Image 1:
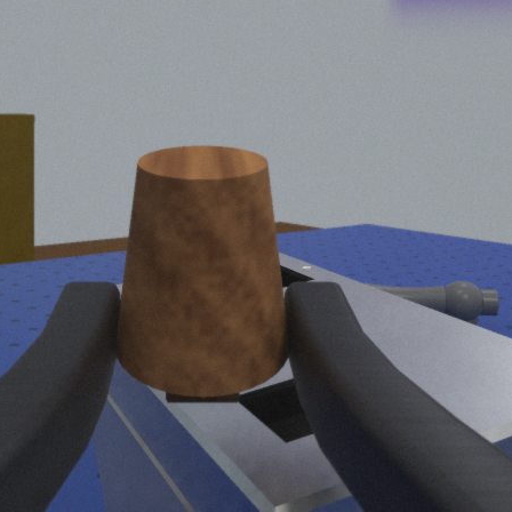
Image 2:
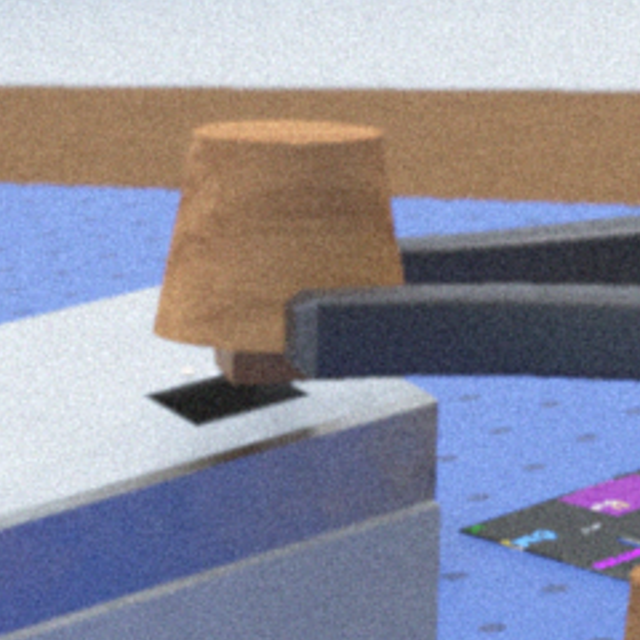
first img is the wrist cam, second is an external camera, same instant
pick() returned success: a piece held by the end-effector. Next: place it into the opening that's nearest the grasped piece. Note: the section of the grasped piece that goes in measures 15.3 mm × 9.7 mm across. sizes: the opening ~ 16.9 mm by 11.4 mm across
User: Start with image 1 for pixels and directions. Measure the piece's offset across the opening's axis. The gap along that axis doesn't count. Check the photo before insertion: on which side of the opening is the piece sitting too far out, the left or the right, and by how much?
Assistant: The left, 12.8 mm
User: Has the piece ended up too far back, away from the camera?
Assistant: No
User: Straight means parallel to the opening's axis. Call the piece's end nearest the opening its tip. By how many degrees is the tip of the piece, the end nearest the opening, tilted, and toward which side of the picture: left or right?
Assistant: 9° to the left
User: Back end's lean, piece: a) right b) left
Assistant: a
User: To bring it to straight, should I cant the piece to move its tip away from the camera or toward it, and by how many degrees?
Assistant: Tip toward the camera, 4°
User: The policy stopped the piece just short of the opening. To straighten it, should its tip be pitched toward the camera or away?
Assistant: Its tip should be pitched toward the camera.
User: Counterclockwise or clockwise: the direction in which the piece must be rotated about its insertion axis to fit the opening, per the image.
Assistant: counterclockwise
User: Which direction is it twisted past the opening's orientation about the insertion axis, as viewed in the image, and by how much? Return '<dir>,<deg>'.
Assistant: clockwise,21
